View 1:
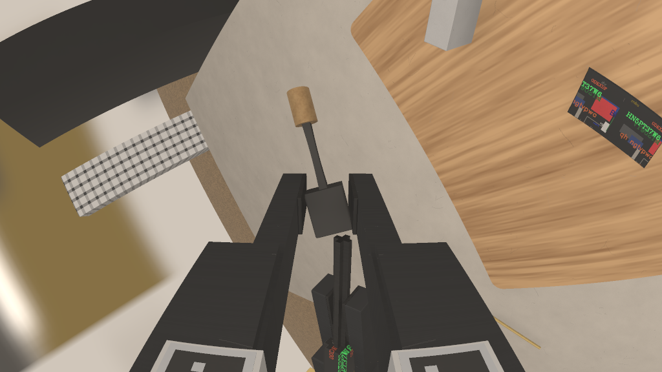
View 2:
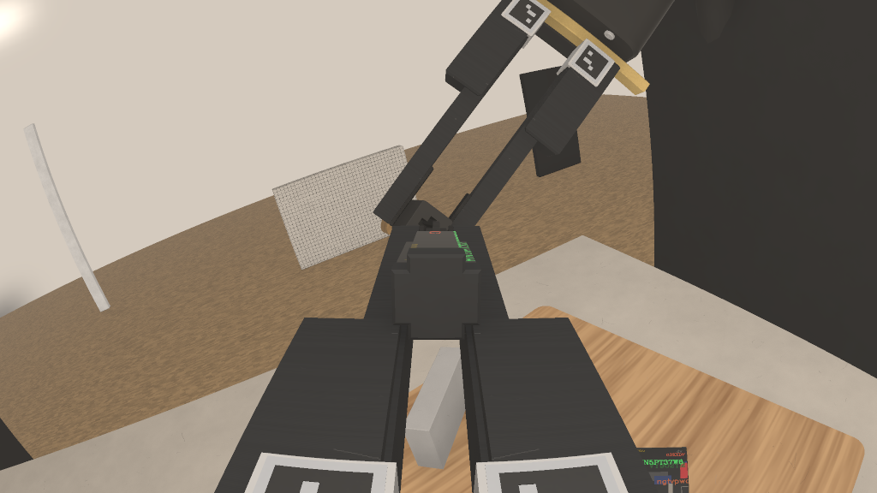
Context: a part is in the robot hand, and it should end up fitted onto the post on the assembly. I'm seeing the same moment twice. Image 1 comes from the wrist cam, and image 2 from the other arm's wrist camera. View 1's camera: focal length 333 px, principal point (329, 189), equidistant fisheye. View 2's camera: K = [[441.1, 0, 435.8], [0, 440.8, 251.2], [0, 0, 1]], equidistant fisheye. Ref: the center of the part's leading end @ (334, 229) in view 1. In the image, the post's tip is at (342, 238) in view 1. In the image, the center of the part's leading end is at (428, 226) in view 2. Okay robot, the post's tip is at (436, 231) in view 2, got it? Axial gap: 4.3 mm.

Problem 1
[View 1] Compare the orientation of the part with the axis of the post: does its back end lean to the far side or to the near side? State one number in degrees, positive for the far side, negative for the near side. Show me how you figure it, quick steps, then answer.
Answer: If it were straight, the part would be seen about 64° from end-on
It's seen about 76° from end-on
Its back end leans 76 - 64 = 12° to the far side, so its leading end points to the near side
Final answer: +12
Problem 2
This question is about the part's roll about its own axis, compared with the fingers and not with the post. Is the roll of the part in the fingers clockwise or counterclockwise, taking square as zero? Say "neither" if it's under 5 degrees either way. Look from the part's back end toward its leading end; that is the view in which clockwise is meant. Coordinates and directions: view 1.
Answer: neither
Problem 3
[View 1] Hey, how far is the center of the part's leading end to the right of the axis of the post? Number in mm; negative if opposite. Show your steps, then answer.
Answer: Leading end at (334, 229), post at (342, 238)
Gap along the axis ≈ 4.3 mm
Pushed straight on, it lands at (334, 237)
Its miss has a component of 8.1 px left
Scale that way ≈ 2.22 px/mm
Offset = 8.1 / 2.22 = 3.6 mm
Final answer: -3.6
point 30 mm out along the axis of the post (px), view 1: (344, 174)
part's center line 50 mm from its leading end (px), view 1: (305, 119)
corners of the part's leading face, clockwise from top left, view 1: (317, 229), (352, 220), (353, 229), (315, 238)
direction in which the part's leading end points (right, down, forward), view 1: [0.26, 0.96, 0.12]
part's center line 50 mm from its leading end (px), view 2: (398, 219)
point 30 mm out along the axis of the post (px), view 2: (436, 224)
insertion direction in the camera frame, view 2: [0.00, 0.16, -0.99]
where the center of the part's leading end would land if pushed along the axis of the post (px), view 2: (428, 227)
